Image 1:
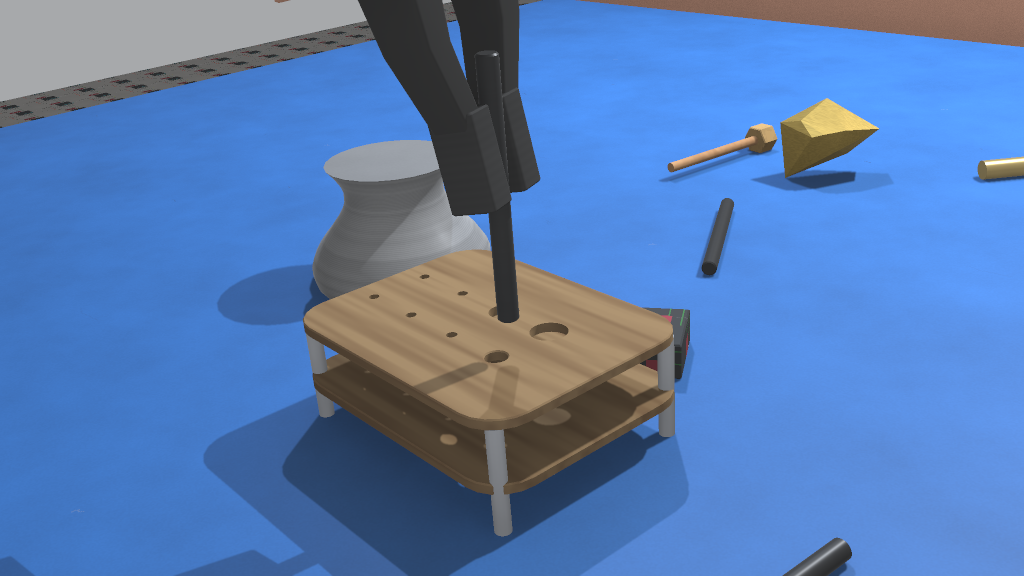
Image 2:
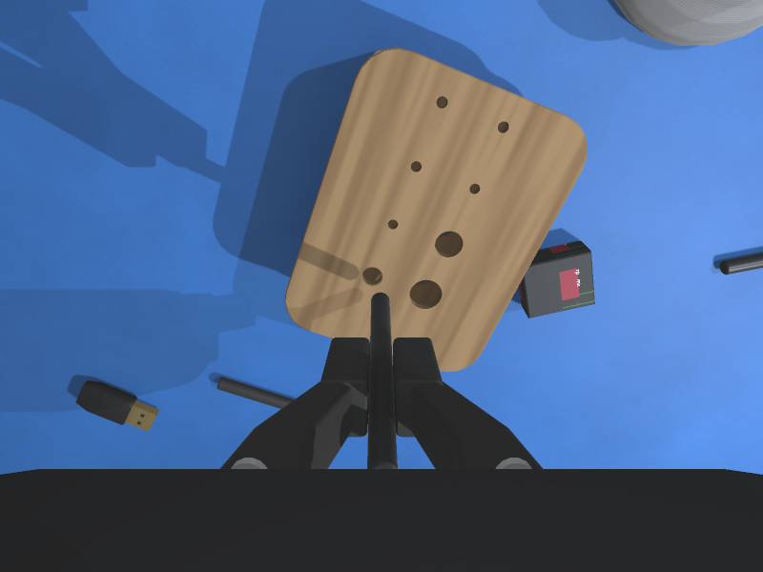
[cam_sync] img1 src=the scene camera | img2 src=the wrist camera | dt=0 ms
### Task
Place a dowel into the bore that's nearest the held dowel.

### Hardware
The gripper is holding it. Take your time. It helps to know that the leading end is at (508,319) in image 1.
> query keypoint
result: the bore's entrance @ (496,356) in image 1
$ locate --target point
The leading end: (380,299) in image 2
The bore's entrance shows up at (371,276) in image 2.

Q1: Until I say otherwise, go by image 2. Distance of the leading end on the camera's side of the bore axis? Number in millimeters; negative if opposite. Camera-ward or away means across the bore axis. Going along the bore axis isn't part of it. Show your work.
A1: Image 2: leading end at (380,299), bore at (371,276)
Image 1: leading end at (508,319), bore at (496,356)
Let g be the gap along the axis, d the offset away from image 2's camera, and s the offset to the right in image 2
s ≈ 3.0 mm
In image 2 it looks 7.8 mm out along the axis: 0.42 g + 0.91 d - 0.02 s = 7.8
In image 1 it looks 10.2 mm out along the axis: 0.88 g - 0.25 d + 0.4 s = 10.2
Solving: g = 11.2 mm, d = 3.5 mm
Answer: -3.5
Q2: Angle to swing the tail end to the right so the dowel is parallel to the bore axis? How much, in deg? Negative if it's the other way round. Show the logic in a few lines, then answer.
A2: Leading end at (380,299)
50 mm back along its center line: (381,394)
If it were straight, that would be at (381,394)
The difference has a component of 0.0 px to the right
At about 4.07 px/mm, that's 0.0 / 4.07 = 0.0 mm
Its tail end leans asin(0.0 / 50) = 0° that way
Answer: 0
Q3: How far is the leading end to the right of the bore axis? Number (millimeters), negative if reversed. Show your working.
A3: Leading end at (380,299), bore at (371,276)
Gap along the axis ≈ 11.2 mm
Pushed straight in, it lands at (380,285)
Its miss has a component of 8.3 px to the right
Scale that way ≈ 2.82 px/mm
Offset = 8.3 / 2.82 = 2.9 mm
Answer: 2.9
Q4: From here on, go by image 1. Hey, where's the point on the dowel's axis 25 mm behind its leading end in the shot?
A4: (501,236)
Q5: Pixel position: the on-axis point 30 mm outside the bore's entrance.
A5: (487,260)
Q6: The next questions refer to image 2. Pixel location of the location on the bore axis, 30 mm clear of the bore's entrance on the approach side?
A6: (370,318)
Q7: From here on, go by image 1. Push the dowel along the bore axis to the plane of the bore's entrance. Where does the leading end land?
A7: (511,353)
